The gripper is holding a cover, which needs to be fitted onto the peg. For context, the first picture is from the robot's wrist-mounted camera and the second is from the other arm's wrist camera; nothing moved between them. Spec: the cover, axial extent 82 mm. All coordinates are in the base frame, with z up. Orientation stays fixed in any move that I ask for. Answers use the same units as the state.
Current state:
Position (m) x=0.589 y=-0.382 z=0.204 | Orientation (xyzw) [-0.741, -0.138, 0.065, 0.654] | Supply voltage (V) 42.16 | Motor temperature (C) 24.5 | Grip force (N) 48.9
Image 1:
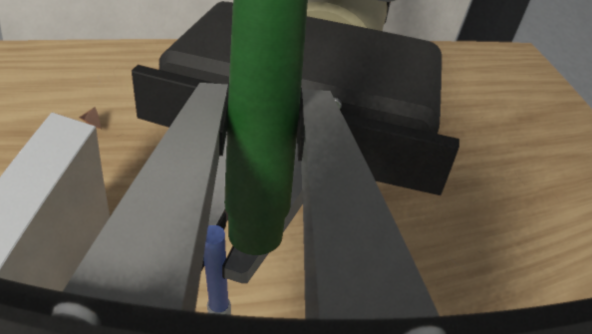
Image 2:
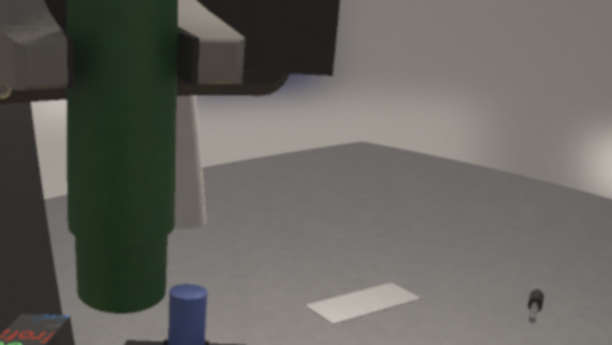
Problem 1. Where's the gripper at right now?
x=0.589 y=-0.382 z=0.204
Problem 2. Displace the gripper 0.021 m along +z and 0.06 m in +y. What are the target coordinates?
x=0.589 y=-0.322 z=0.225
